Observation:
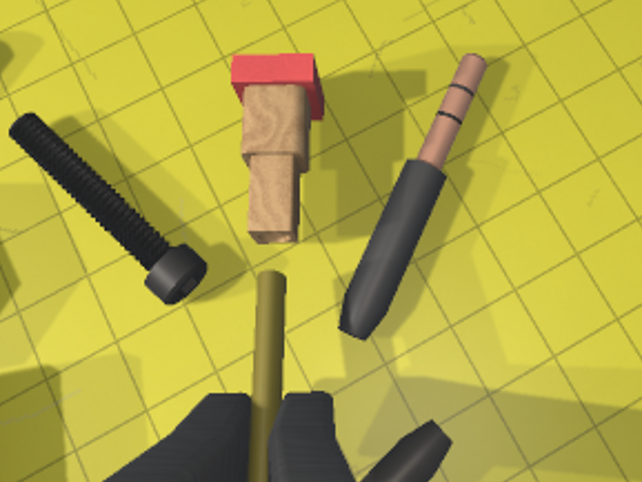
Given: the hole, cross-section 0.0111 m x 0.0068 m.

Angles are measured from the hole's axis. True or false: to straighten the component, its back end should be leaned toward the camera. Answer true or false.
false
